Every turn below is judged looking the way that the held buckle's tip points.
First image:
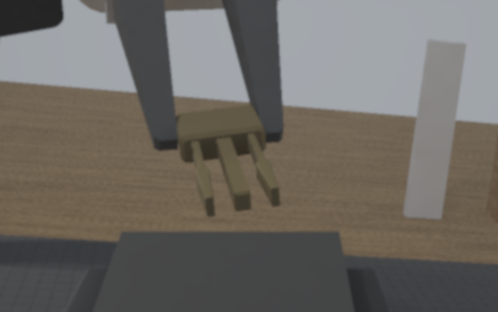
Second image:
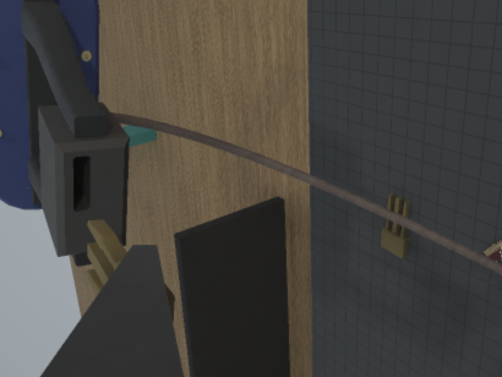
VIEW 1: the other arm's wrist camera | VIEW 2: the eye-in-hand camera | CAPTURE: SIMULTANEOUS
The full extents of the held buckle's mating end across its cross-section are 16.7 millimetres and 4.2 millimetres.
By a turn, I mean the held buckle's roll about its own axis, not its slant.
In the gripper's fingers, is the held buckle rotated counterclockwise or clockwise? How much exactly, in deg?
4 degrees clockwise
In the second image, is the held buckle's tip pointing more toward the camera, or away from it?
Away
